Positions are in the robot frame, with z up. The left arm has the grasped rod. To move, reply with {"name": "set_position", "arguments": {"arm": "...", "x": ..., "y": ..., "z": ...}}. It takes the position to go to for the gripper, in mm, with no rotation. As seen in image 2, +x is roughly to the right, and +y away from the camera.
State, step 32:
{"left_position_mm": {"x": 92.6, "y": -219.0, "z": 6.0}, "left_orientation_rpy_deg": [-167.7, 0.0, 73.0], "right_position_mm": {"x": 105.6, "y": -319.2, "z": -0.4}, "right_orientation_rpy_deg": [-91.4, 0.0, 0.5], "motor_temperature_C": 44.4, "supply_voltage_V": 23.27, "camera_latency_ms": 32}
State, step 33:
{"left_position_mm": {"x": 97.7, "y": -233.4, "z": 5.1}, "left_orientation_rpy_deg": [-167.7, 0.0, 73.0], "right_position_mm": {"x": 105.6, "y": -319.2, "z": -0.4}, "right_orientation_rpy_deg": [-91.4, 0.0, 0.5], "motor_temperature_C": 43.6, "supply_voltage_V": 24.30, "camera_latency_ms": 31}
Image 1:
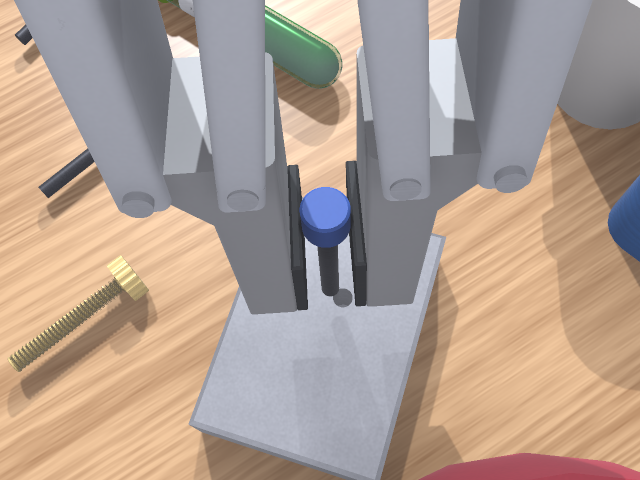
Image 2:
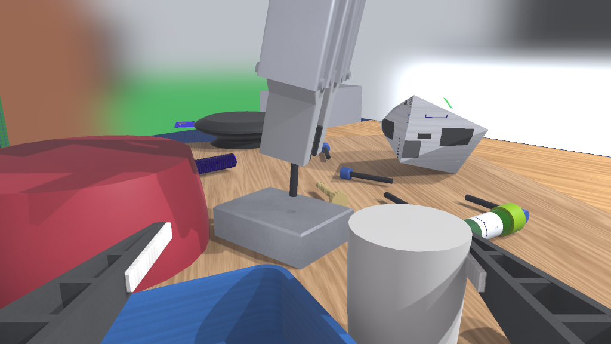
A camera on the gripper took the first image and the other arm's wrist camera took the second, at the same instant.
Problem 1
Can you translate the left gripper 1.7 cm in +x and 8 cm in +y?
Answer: {"name": "set_position", "arguments": {"arm": "left", "x": 114.7, "y": -153.4, "z": 5.1}}
